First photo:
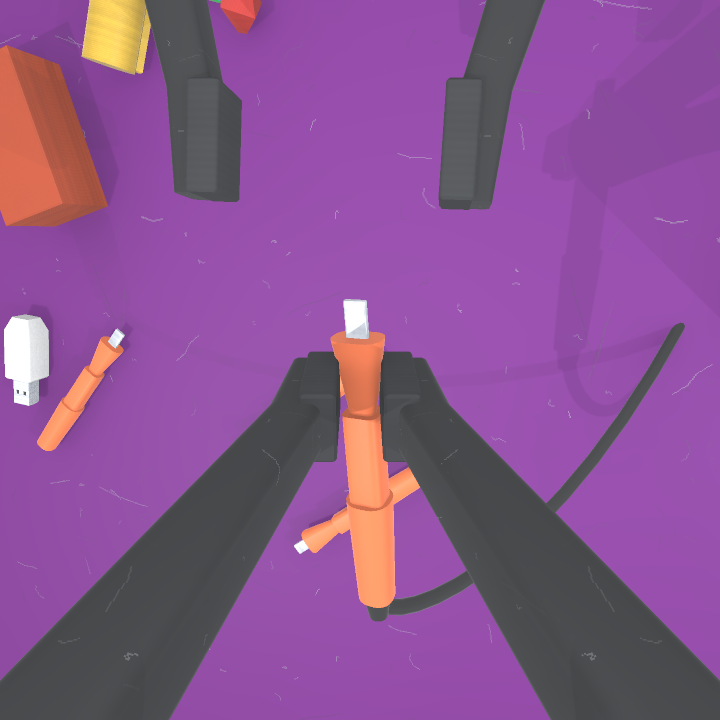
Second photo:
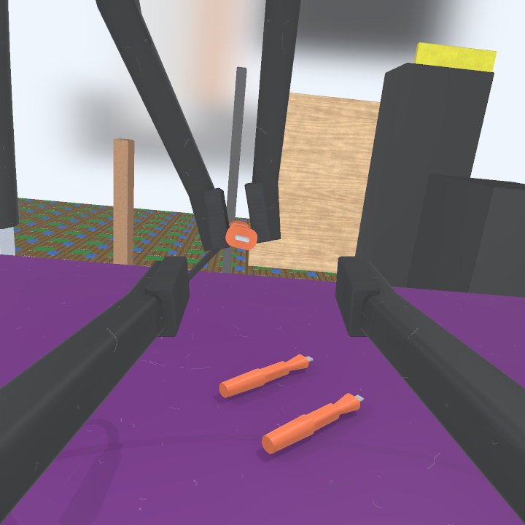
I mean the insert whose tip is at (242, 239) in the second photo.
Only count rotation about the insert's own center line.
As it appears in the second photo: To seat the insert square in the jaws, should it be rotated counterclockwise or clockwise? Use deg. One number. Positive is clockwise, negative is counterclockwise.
-23

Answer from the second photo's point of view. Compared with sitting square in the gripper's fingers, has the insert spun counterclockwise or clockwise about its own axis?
clockwise
